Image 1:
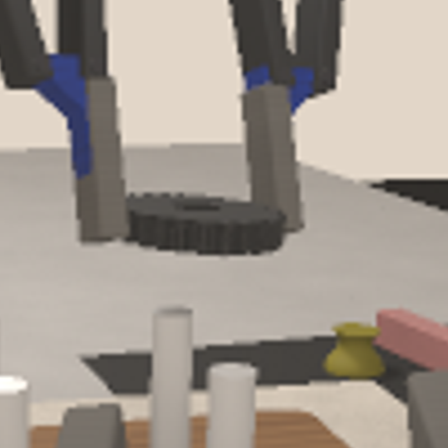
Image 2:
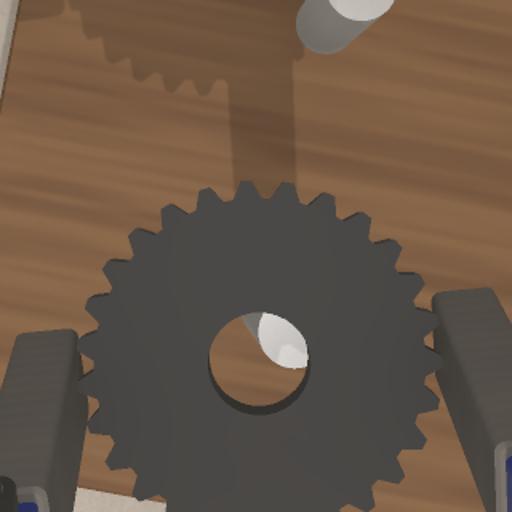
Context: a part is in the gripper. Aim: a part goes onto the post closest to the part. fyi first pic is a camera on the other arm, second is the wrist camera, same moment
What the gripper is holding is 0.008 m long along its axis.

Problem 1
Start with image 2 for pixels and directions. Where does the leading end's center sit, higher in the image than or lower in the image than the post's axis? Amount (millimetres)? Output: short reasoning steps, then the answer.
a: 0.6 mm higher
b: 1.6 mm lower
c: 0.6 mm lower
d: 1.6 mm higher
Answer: Leading end at (258, 356), post at (294, 331)
Gap along the axis ≈ 18.8 mm
Pushed straight on, it lands at (249, 342)
Its miss has a component of 10.6 px toward the bottom of the picture
Scale that way ≈ 6.83 px/mm
Offset = 10.6 / 6.83 = 1.6 mm
Final answer: b

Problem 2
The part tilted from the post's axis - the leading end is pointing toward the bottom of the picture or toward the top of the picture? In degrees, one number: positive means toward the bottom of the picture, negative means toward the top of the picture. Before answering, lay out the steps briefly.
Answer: Leading end at (258, 356)
10 mm back along its center line: (259, 365)
If it were straight, that would be at (264, 365)
The difference has a component of 0.1 px toward the top of the picture
At about 7.99 px/mm, that's 0.1 / 7.99 = 0.0 mm
Its rear end leans asin(0.0 / 10) = 0° that way
Final answer: 0
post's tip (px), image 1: (172, 311)
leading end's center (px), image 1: (194, 238)
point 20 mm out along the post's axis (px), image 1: (174, 236)
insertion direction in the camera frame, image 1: [-0.03, 0.97, 0.26]
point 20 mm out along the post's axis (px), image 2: (309, 345)
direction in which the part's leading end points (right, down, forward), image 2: [0.02, -0.02, 1.00]
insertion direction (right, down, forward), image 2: [-0.04, -0.02, 1.00]
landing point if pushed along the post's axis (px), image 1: (192, 307)
